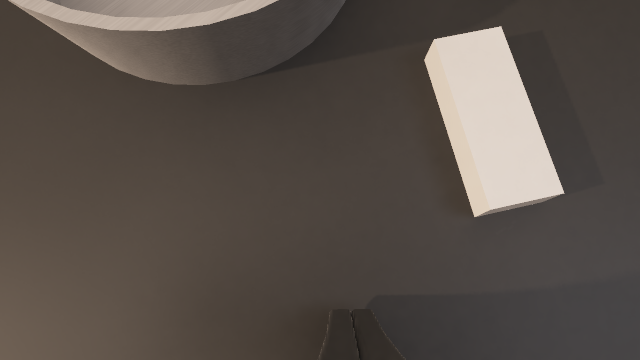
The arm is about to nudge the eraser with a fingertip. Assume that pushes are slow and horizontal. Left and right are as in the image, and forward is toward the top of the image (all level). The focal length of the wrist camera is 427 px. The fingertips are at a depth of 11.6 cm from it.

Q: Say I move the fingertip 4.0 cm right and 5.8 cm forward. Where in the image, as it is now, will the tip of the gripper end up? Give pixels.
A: (478, 134)

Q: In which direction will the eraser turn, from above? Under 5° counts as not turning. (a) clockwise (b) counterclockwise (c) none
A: b
